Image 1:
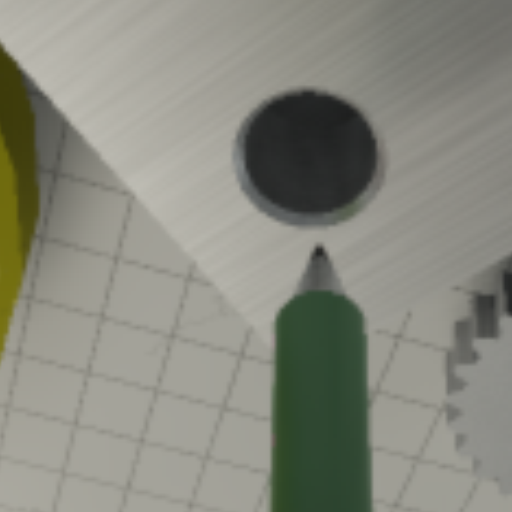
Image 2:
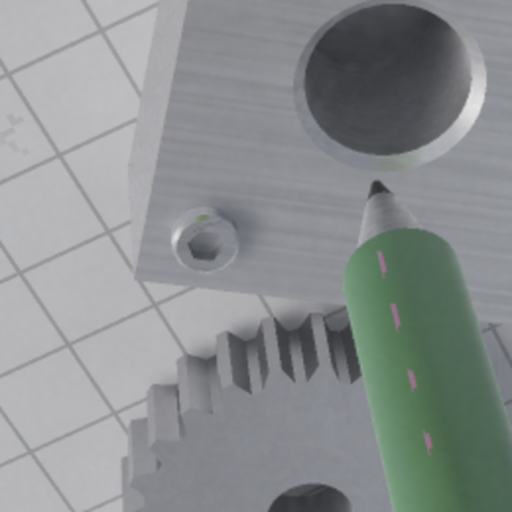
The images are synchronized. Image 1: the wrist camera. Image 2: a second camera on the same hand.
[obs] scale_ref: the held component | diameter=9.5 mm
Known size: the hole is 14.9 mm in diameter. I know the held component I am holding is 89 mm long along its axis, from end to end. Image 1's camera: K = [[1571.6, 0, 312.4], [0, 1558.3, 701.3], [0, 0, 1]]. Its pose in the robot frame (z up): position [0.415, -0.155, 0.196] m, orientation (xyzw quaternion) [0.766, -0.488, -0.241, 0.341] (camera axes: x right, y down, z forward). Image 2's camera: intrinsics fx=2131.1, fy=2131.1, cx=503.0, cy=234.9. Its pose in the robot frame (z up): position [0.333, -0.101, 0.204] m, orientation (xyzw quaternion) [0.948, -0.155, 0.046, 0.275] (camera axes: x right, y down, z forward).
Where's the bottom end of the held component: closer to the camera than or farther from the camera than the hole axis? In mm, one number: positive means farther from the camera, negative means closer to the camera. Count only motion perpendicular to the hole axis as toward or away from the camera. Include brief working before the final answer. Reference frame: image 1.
Image 1: leading end at [319, 248], hole at [309, 160]
Image 2: leading end at [376, 184], hole at [390, 86]
Let g be the gap along the axis, d the offset away from image 1's camera, and s the offset to the right in image 1
s ≈ 1.7 mm
In image 1 it looks 8.9 mm out along the axis: 0.5 g + 0.86 d - 0.01 s = 8.9
In image 2 it looks -3.4 mm across the axis (right is positive): -0.91 d + 0.41 s = -3.4
Solving: g = 10.1 mm, d = 4.5 mm
Answer: 4.5
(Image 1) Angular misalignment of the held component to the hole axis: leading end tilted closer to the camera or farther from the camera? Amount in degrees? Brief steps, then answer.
If it were straight, the held component would be seen about 33° from end-on
It's seen about 34° from end-on
Its rear end leans 34 - 33 = 1° farther from the camera, so its leading end points closer to the camera
Answer: 1° closer
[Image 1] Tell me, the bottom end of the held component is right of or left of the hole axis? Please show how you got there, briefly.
Leading end at [319, 248], hole at [309, 160]
Gap along the axis ≈ 10.1 mm
Pushed straight in, it lands at [322, 197]
Its miss has a component of 15.0 px right
Scale that way ≈ 8.98 px/mm
Offset = 15.0 / 8.98 = 1.7 mm
Answer: Right
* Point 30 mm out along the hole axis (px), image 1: [298, 322]
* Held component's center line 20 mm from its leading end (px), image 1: [320, 363]
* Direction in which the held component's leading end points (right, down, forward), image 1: [0.00, -0.77, 0.64]
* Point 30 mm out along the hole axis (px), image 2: [441, 263]
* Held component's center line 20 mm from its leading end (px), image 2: [412, 318]
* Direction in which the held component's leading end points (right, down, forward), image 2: [-0.19, -0.54, 0.82]
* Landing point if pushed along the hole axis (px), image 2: [362, 129]
